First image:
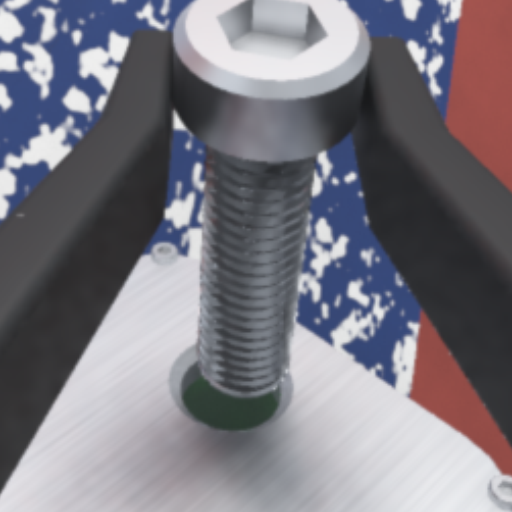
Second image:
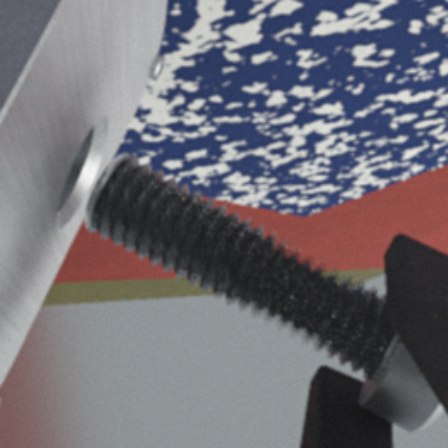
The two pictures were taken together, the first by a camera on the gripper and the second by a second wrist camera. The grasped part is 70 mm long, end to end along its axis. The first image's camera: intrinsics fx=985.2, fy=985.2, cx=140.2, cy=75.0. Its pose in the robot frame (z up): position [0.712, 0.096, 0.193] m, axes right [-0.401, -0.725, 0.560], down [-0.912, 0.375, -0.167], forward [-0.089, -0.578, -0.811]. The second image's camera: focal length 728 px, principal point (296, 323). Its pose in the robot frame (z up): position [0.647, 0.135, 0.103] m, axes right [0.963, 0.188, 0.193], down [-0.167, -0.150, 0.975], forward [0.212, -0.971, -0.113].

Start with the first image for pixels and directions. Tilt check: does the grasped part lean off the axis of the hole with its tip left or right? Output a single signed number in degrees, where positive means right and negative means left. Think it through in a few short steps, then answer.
Tip at (242, 359)
50 mm back along its center line: (261, 143)
If it were straight, that would be at (257, 110)
The difference has a component of 5.3 px right
At about 7.11 px/mm, that's 5.3 / 7.11 = 0.7 mm
Its back end leans asin(0.7 / 50) = 1° that way, so its tip points left
=> -1
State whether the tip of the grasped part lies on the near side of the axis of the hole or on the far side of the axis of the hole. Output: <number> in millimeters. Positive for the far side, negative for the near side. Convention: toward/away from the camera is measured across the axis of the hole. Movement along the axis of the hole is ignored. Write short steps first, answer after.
The first image: tip at (242, 359), hole at (230, 382)
The second image: tip at (106, 190), hole at (83, 172)
Let g be the gap along the axis, d the offset away from the first image's camera, and s the offset to the right in the first image
s ≈ 1.8 mm
In the first image it looks 3.8 mm out along the axis: 0.68 g + 0.73 d - 0.01 s = 3.8
In the second image it looks 4.8 mm out along the axis: 0.98 g + 0.18 d + 0.07 s = 4.8
Solving: g = 4.6 mm, d = 0.9 mm
=> 0.9
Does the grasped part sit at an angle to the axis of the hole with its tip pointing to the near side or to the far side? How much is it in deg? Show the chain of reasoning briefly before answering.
Tip at (242, 359)
50 mm back along its center line: (261, 143)
If it were straight, that would be at (257, 110)
The difference has a component of 28.9 px to the near side
At about 3.84 px/mm, that's 28.9 / 3.84 = 7.5 mm
Its back end leans asin(7.5 / 50) = 9° that way, so its tip points to the far side
=> 9° to the far side
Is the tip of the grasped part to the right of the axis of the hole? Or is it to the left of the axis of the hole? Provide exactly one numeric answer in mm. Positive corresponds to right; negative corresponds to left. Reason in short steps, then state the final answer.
Tip at (242, 359), hole at (230, 382)
Gap along the axis ≈ 4.6 mm
Pushed straight in, it lands at (241, 378)
Its miss has a component of 10.6 px right
Scale that way ≈ 5.84 px/mm
Offset = 10.6 / 5.84 = 1.8 mm
=> 1.8
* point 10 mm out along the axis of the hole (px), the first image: (233, 339)
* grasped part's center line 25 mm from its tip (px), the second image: (229, 257)
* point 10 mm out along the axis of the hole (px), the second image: (136, 196)
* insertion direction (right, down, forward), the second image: [-0.91, -0.40, -0.14]
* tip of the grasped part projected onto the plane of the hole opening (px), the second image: (82, 179)
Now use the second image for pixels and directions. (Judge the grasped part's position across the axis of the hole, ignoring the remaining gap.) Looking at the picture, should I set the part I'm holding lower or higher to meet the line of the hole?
higher
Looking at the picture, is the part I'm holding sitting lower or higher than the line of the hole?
lower
